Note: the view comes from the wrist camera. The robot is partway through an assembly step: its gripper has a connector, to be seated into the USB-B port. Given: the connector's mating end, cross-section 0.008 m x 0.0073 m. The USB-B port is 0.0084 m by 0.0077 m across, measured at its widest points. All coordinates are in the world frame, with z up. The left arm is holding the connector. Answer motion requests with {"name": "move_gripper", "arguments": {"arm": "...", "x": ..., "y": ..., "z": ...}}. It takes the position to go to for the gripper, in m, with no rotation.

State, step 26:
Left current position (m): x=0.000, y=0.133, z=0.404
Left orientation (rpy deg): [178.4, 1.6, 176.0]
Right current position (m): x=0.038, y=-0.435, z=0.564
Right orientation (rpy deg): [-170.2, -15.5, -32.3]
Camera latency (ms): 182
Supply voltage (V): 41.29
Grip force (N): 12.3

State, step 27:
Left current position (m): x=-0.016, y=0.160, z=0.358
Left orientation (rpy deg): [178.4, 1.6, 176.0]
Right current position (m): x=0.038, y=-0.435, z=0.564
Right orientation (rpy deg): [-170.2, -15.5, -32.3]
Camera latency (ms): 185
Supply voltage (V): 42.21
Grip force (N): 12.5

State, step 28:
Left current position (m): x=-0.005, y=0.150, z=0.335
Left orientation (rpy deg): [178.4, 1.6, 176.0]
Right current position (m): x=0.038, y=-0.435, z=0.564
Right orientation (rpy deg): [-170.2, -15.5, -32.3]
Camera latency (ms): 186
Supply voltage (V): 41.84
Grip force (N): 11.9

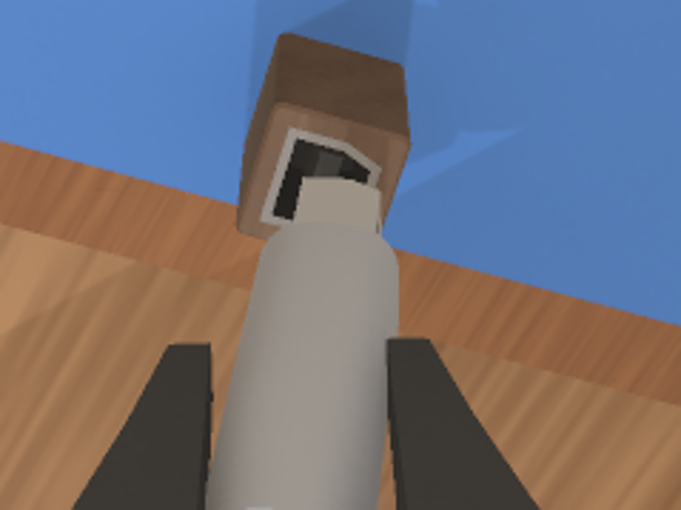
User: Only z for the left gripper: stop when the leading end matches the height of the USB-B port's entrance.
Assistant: {"name": "move_gripper", "arguments": {"arm": "left", "x": -0.005, "y": 0.150, "z": 0.333}}

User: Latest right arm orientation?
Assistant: [-170.2, -15.5, -32.3]
